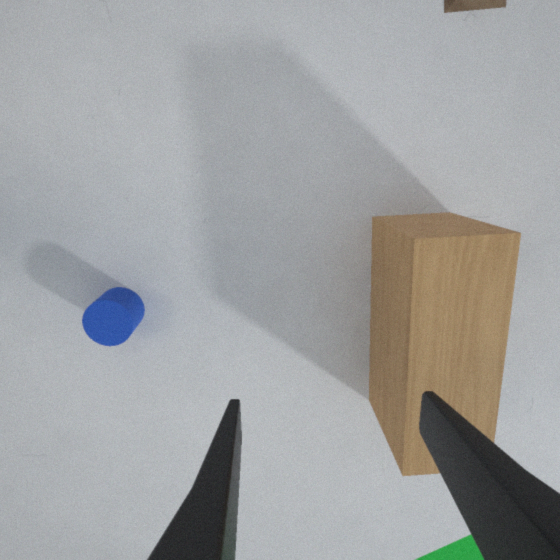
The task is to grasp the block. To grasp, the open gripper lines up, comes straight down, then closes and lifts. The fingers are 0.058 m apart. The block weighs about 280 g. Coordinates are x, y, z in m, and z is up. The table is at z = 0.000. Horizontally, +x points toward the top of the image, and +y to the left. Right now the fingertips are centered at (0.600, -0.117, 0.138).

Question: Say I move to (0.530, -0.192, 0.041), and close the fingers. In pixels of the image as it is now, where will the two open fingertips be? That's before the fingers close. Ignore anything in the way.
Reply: (376, 415) and (469, 411)

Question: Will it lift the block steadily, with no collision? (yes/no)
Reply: yes

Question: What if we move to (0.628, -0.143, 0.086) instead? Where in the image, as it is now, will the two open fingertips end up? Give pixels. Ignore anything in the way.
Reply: (305, 285) and (440, 281)

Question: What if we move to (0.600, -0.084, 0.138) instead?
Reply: (135, 421) and (318, 413)

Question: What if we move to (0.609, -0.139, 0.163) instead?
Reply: (324, 445) and (545, 435)

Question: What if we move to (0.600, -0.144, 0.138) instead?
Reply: (327, 416) and (503, 408)

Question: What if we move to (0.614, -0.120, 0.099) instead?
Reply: (252, 327) and (394, 322)

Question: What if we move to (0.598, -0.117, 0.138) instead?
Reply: (241, 423) and (419, 416)

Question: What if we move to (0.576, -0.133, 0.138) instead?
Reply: (289, 478) and (458, 470)

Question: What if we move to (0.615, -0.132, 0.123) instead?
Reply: (286, 351) and (450, 345)
